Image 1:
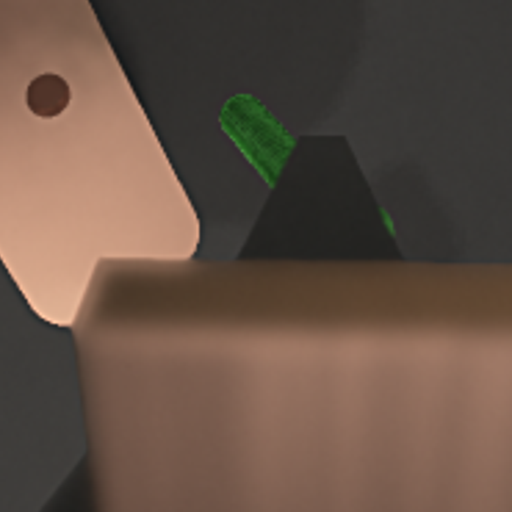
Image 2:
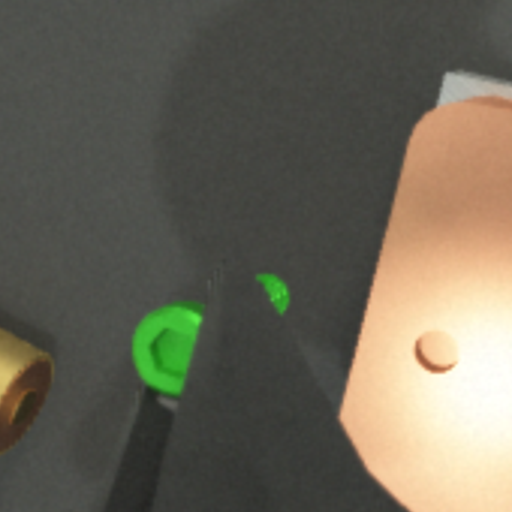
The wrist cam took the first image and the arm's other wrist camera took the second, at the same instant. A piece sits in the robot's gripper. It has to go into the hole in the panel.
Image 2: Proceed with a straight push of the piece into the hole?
Not yet. Swing the piece's rear end 4 degrees left and 3 degrees down in the image, pivoting on its tip. Move the piece 25.0 mm right and 15.6 mm down in the image. Then guide it straight in.
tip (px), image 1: (240, 113)
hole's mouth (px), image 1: (48, 95)
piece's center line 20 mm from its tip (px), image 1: (279, 158)
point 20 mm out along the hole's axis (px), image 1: (66, 125)
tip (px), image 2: (268, 295)
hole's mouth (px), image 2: (436, 352)
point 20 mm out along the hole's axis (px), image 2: (417, 380)
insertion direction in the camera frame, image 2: [0.40, -0.19, 0.90]
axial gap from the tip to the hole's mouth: 30.4 mm
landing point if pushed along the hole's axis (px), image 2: (316, 264)
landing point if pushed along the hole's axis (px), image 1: (190, 71)
